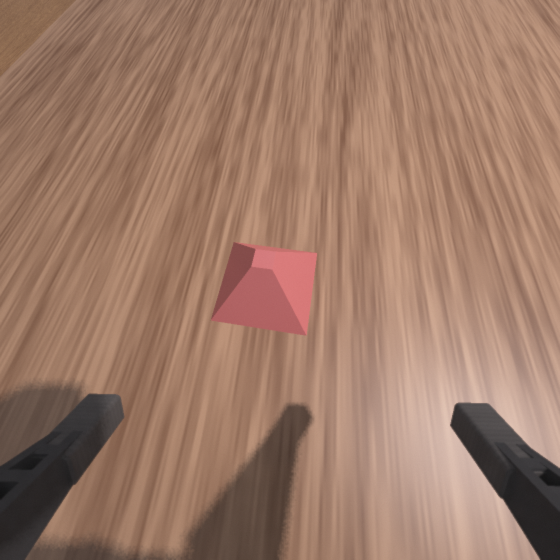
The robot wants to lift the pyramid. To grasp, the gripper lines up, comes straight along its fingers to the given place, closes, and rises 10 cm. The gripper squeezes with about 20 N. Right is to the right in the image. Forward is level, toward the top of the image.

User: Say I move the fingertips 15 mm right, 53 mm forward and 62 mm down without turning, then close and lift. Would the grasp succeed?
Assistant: No.

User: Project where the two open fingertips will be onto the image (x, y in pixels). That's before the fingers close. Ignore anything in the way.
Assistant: [229, 312] and [394, 315]

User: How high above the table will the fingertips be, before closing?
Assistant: 7 mm

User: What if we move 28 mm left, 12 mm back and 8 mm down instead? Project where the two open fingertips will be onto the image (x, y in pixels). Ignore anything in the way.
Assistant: [30, 453] and [350, 463]

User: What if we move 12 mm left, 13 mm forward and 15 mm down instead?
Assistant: [118, 369] and [381, 375]

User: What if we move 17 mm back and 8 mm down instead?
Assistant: [122, 472] and [453, 482]
